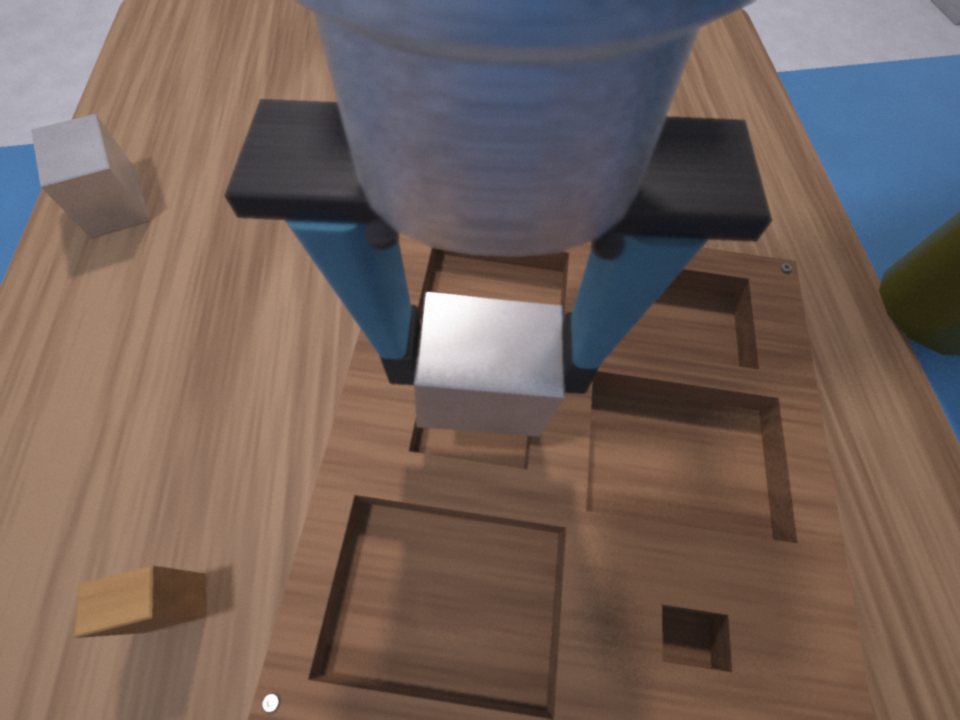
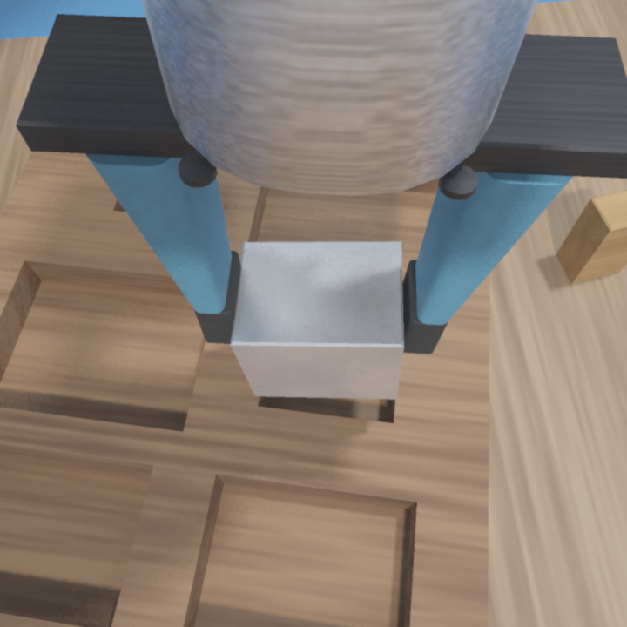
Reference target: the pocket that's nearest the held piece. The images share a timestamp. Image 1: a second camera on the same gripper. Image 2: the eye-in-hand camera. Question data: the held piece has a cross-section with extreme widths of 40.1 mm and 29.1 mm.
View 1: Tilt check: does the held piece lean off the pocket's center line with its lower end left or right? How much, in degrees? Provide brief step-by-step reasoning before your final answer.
Lower end at (480, 391)
30 mm back along its center line: (490, 352)
If it were straight, that would be at (484, 351)
The difference has a component of 5.3 px right
At about 3.48 px/mm, that's 5.3 / 3.48 = 1.5 mm
Its upper end leans asin(1.5 / 30) = 3° that way, so its lower end points left
Final answer: Left, 3°
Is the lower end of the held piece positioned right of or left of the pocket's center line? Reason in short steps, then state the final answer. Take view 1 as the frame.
Lower end at (480, 391), pocket at (474, 418)
Gap along the axis ≈ 19.6 mm
Pushed straight in, it lands at (477, 411)
Its miss has a component of 2.4 px right
Scale that way ≈ 2.68 px/mm
Offset = 2.4 / 2.68 = 0.9 mm
Final answer: Right
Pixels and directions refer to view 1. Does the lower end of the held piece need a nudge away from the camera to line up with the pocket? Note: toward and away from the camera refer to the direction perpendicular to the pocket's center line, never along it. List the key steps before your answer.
View 1: lower end at (480, 391), pocket at (474, 418)
View 2: lower end at (327, 351), pocket at (331, 367)
Let g be the gap along the axis, d the offset away from view 1's camera, and s the offset to the right in view 1
s ≈ 0.9 mm
In view 1 it looks 9.3 mm out along the axis: 0.34 g + 0.94 d - 0.01 s = 9.3
In view 2 it looks 4.7 mm out along the axis: 0.37 g - 0.92 d + 0.08 s = 4.7
Solving: g = 19.5 mm, d = 2.8 mm
Final answer: No
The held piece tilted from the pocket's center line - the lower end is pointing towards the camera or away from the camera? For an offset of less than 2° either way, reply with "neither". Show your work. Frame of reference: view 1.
Lower end at (480, 391)
30 mm back along its center line: (490, 352)
If it were straight, that would be at (484, 351)
The difference has a component of 0.4 px towards the camera
At about 3.09 px/mm, that's 0.4 / 3.09 = 0.1 mm
Its upper end leans asin(0.1 / 30) = 0° that way
Final answer: neither
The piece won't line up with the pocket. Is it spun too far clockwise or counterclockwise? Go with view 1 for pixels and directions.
It's spun 5° too far counterclockwise.
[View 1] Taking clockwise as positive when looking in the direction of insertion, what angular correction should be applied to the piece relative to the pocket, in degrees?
5°
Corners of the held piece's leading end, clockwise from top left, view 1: (426, 349), (536, 359), (536, 435), (418, 425)
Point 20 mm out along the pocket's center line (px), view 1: (476, 398)
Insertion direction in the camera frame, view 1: [-0.05, 0.44, 0.89]
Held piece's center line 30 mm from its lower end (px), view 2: (320, 302)
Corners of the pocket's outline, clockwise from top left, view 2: (274, 316), (401, 331), (393, 423), (257, 406)
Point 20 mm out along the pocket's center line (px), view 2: (331, 342)
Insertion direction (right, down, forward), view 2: [0.03, 0.46, 0.89]
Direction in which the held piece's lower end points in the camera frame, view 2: [0.08, 0.46, 0.88]
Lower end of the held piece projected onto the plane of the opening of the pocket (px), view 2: (327, 375)
